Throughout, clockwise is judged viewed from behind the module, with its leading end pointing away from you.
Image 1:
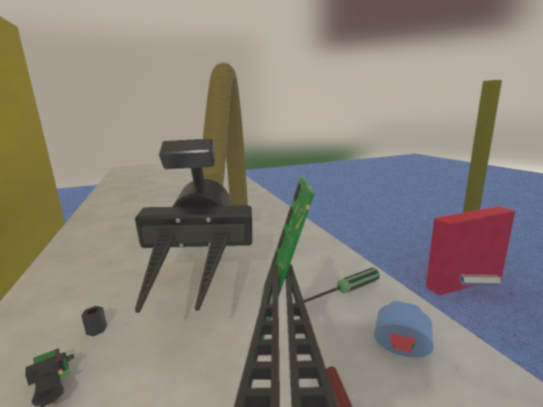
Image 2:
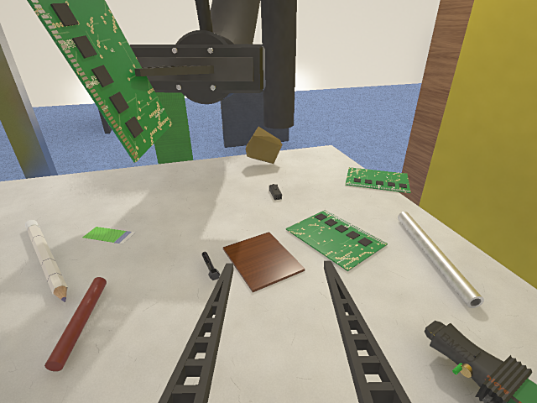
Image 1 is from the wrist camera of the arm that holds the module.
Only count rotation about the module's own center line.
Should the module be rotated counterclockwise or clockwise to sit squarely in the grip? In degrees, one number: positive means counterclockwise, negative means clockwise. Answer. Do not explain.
19
